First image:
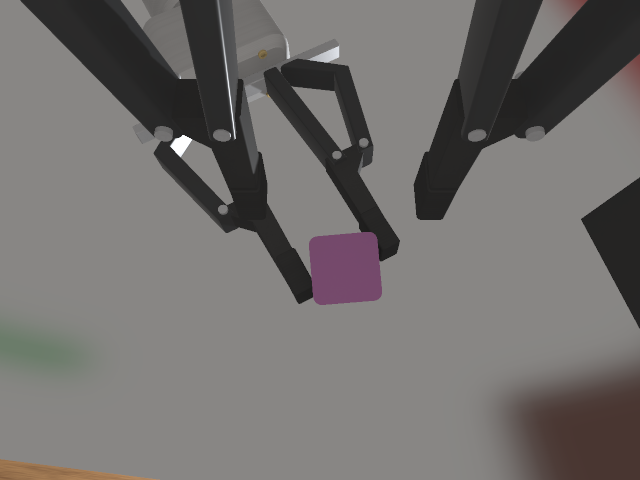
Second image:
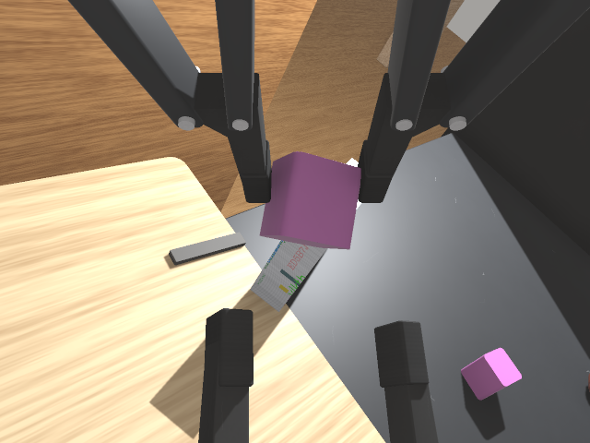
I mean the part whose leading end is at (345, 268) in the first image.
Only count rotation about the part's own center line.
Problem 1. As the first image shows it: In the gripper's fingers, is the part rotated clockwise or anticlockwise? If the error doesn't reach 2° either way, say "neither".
clockwise
